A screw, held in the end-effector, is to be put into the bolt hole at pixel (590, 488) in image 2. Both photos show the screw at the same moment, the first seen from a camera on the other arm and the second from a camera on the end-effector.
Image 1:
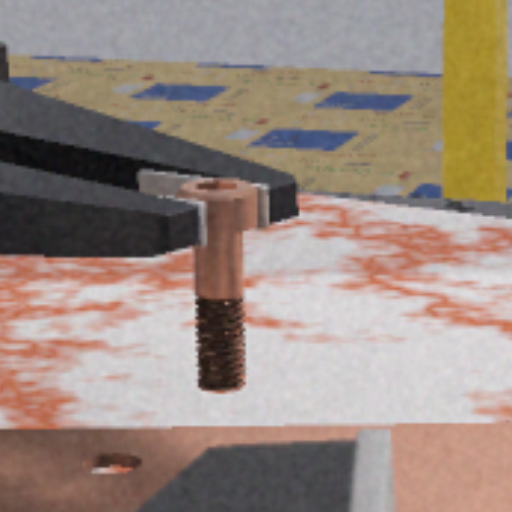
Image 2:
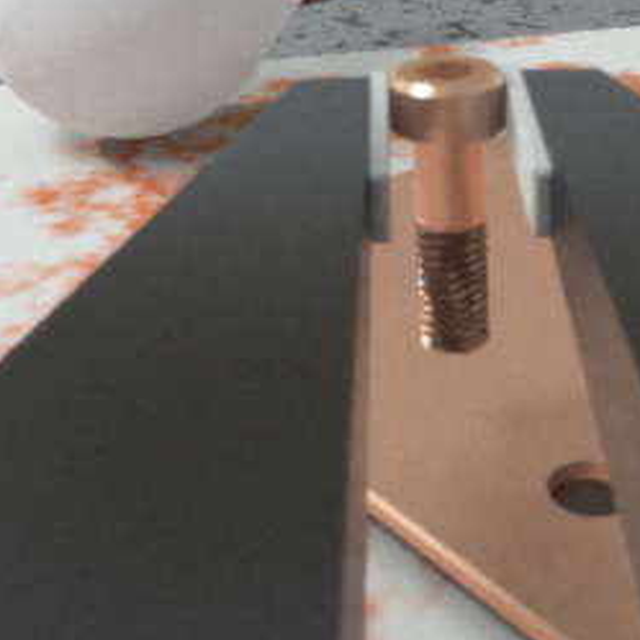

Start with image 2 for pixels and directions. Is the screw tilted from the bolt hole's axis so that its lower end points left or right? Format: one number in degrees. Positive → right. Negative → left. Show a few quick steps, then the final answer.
Lower end at (455, 338)
20 mm back along its center line: (447, 118)
If it were straight, that would be at (447, 118)
The difference has a component of 0.0 px right
At about 12.53 px/mm, that's 0.0 / 12.53 = 0.0 mm
Its top leans asin(0.0 / 20) = 0° that way
Answer: 0
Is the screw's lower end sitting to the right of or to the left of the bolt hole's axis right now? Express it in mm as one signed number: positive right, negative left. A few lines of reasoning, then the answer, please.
Lower end at (455, 338), bolt hole at (590, 488)
Gap along the axis ≈ 8.7 mm
Pushed straight in, it lands at (457, 427)
Its miss has a component of 132.0 px left
Scale that way ≈ 12.16 px/mm
Offset = 132.0 / 12.16 = 10.9 mm
Answer: -10.9
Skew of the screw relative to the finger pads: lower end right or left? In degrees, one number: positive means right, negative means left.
0
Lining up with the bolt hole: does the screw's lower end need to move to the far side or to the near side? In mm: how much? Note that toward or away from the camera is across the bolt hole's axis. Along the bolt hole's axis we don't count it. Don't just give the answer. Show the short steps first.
Image 2: lower end at (455, 338), bolt hole at (590, 488)
Image 1: lower end at (221, 386), bolt hole at (112, 463)
Let g be the gap along the axis, d the offset away from image 2's camera, and s the offset to the right in image 2
s ≈ -10.9 mm
In image 2 it looks 11.1 mm out along the axis: 0.8 g + 0.6 d + 0.04 s = 11.1
In image 1 it looks 8.5 mm out along the axis: 0.94 g - 0.26 d - 0.21 s = 8.5
Solving: g = 8.7 mm, d = 7.6 mm
Answer: near side, 7.6 mm
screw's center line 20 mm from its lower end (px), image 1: (217, 220)
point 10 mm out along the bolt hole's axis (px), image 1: (108, 382)
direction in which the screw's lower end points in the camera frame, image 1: [0.01, 0.95, 0.30]
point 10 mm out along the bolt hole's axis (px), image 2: (591, 378)
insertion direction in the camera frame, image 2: [0.06, 0.96, 0.29]
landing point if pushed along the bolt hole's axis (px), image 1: (223, 455)
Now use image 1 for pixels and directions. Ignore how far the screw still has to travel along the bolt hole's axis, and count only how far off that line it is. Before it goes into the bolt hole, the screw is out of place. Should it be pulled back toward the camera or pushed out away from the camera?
Pulled back
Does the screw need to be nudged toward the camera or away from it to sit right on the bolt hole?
Toward it
